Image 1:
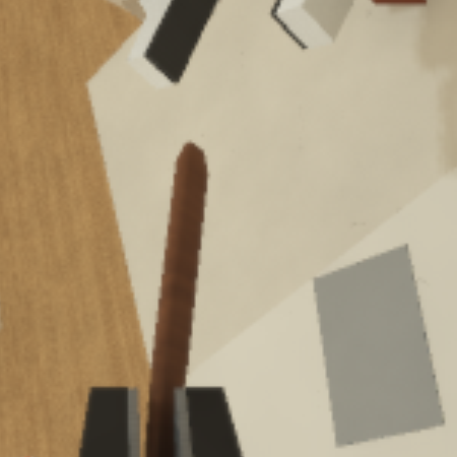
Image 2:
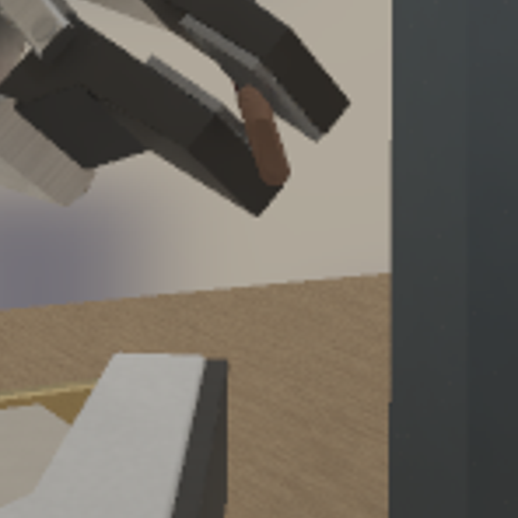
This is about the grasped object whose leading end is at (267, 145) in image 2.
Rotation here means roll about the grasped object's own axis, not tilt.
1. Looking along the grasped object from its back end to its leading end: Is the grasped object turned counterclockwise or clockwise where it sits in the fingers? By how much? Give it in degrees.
counterclockwise, 32°

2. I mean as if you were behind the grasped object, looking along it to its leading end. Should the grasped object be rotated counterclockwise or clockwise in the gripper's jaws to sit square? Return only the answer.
clockwise

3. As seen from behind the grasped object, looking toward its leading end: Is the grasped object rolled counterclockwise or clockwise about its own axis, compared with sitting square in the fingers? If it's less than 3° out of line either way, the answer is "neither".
counterclockwise

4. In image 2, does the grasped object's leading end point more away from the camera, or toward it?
toward

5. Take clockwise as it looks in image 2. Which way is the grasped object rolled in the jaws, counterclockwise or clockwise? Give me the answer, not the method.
clockwise

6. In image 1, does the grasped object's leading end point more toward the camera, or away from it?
away
